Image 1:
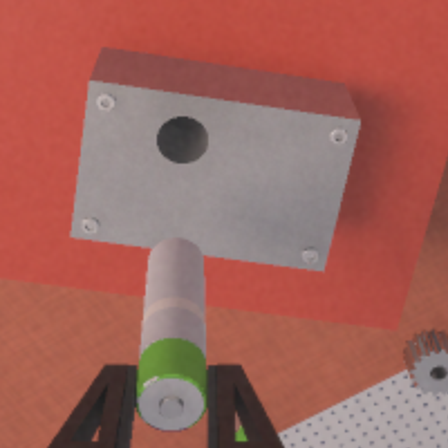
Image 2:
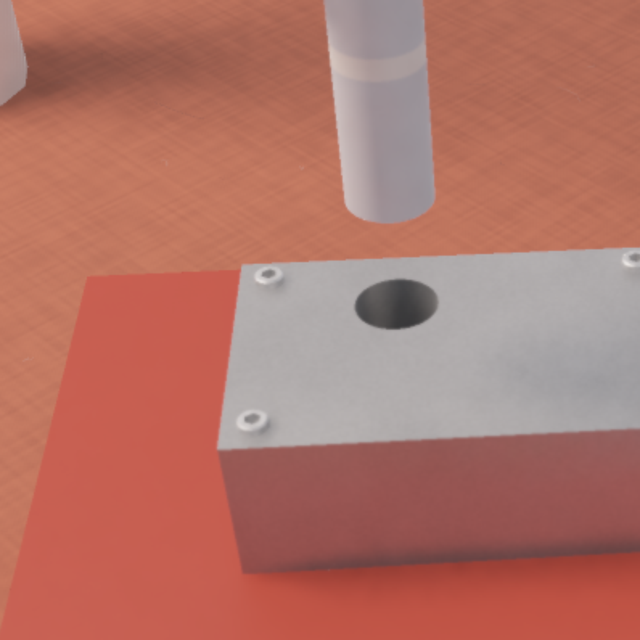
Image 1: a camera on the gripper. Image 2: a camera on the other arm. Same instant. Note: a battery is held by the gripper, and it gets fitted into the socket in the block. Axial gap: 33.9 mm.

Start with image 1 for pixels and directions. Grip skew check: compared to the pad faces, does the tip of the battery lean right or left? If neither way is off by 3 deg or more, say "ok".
ok

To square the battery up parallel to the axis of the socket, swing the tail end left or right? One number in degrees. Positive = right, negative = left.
-1

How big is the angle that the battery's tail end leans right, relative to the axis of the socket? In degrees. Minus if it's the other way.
1

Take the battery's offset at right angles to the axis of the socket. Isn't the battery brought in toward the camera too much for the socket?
No

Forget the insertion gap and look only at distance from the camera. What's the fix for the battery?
Move it toward the camera.
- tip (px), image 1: (176, 261)
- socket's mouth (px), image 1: (182, 140)
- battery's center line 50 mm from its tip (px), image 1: (171, 404)
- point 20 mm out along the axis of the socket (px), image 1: (180, 173)
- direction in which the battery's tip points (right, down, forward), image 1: [-0.02, -0.33, 0.94]
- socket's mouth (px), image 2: (396, 303)
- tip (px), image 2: (390, 200)
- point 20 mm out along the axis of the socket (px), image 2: (387, 210)
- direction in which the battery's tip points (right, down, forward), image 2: [-0.02, 0.75, 0.66]
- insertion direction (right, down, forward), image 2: [-0.01, 0.74, 0.67]
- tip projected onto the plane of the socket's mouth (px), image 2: (406, 365)
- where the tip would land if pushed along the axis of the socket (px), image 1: (180, 195)

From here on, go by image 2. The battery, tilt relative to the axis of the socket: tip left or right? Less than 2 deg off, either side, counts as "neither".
neither

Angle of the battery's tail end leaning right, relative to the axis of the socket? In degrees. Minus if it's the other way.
1
